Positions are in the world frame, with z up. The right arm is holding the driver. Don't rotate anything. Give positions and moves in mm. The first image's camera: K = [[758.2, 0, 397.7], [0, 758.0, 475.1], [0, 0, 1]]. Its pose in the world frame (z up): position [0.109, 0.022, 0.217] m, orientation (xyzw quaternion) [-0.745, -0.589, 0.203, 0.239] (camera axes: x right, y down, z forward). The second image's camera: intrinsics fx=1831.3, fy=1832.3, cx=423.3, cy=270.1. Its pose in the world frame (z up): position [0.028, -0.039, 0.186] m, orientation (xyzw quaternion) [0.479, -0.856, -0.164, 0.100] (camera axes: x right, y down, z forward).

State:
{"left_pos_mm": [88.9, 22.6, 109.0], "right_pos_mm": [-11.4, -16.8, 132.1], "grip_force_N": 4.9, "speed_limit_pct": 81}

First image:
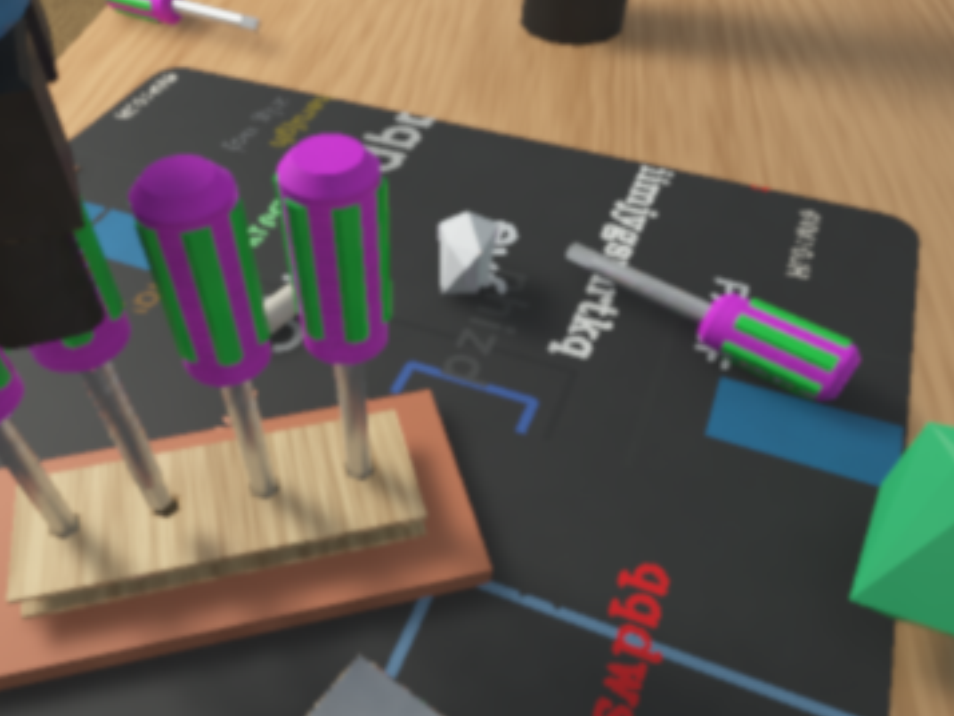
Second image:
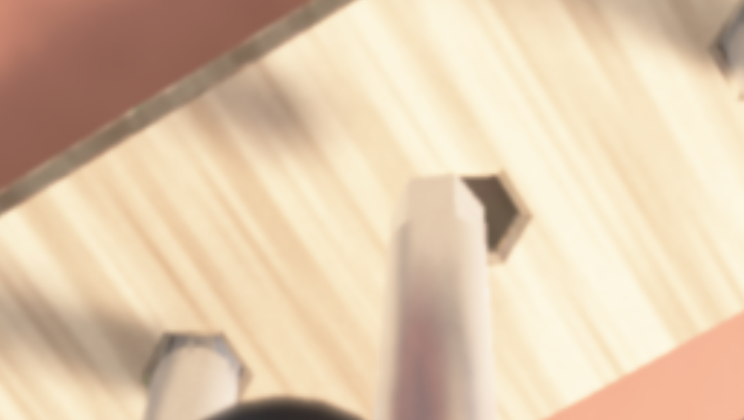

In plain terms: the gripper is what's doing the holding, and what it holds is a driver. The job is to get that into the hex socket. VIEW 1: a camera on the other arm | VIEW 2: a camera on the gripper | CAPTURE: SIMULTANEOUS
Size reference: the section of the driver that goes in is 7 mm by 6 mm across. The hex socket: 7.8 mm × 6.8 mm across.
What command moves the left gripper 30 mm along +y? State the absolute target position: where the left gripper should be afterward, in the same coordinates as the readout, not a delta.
[88.9, 52.6, 109.0]
